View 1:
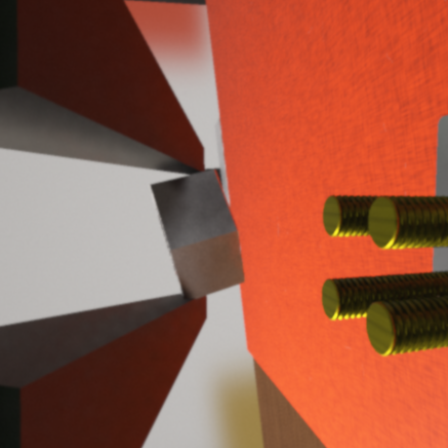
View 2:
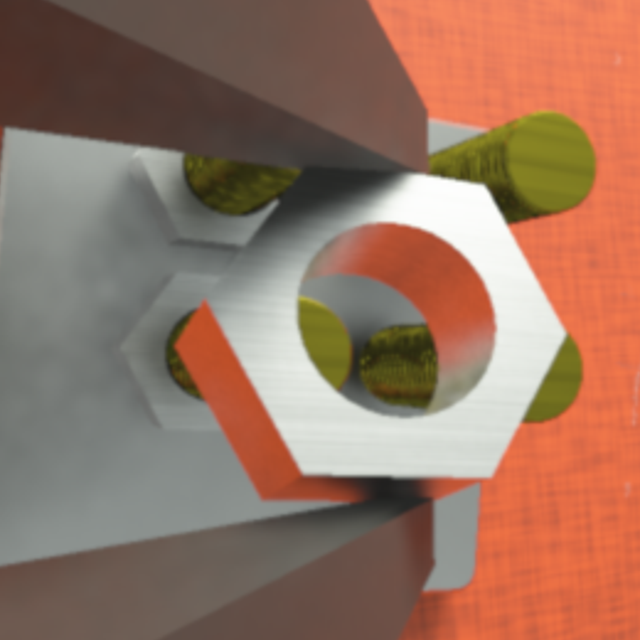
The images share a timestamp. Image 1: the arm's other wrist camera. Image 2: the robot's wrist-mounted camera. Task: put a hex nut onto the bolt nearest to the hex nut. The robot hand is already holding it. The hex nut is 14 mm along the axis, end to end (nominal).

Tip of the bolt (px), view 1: (381, 222)
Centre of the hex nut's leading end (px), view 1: (224, 224)
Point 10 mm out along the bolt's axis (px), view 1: (349, 222)
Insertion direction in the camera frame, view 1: [0.94, -0.01, 0.34]
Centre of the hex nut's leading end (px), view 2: (351, 360)
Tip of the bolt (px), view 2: (294, 355)
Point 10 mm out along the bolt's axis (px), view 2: (315, 355)
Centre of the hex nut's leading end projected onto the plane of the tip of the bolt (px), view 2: (240, 356)
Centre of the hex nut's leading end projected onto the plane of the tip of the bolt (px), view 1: (393, 221)
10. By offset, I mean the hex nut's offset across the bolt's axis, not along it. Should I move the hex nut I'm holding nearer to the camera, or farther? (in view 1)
I should move it farther.
